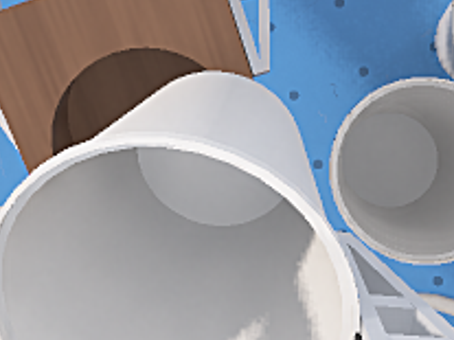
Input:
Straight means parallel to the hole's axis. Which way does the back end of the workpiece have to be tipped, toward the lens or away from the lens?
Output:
Toward the lens
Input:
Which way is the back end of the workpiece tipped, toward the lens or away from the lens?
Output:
Away from the lens
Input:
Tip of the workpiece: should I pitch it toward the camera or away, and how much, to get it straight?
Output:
Away, 6°
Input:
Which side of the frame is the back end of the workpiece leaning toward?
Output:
Left
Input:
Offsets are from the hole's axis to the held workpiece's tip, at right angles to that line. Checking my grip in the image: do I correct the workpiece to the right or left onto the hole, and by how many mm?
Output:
Left, 17.2 mm
